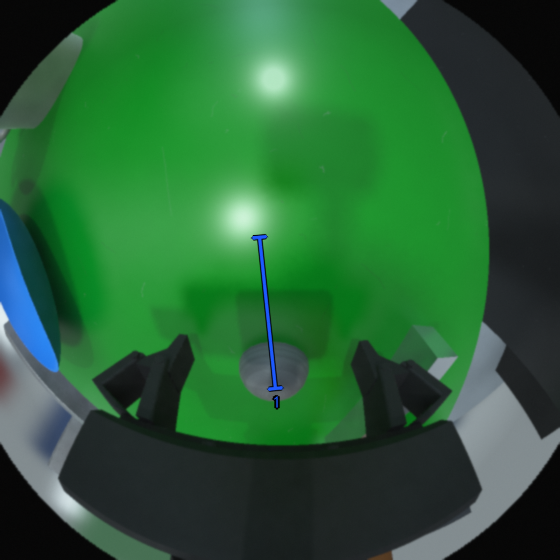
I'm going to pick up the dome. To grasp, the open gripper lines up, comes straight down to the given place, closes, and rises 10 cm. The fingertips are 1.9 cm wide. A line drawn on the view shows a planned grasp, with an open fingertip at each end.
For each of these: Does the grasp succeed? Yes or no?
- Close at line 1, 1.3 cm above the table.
No
